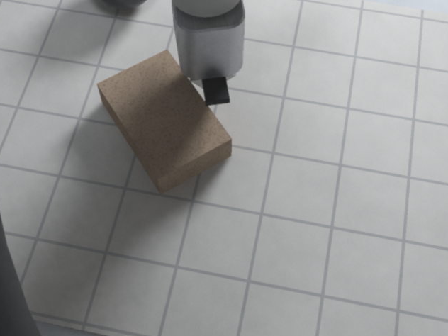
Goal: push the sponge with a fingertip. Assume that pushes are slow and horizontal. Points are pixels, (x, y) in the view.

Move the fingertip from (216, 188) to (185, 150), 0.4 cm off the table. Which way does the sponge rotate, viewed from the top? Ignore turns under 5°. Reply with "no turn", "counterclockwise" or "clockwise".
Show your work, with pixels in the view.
In the view, it goes mostly up.
The center of mass is at (164, 119). Projected to the push's height, it's at (164, 126).
The push's line passes through the center of mass.
Pushing up, through the center of mass, slides it with almost no turn.
Answer: no turn
